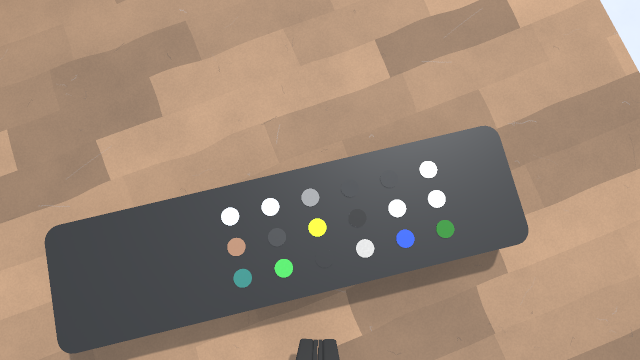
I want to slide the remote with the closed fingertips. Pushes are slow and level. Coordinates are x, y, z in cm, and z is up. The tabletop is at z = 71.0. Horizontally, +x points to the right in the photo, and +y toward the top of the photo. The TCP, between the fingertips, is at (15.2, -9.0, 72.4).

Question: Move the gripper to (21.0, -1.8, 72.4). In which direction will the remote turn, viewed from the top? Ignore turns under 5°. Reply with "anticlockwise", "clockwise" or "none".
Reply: anticlockwise

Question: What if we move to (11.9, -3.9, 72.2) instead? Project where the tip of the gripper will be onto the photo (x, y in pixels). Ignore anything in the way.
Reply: (237, 220)

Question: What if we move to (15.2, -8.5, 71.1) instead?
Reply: (318, 332)
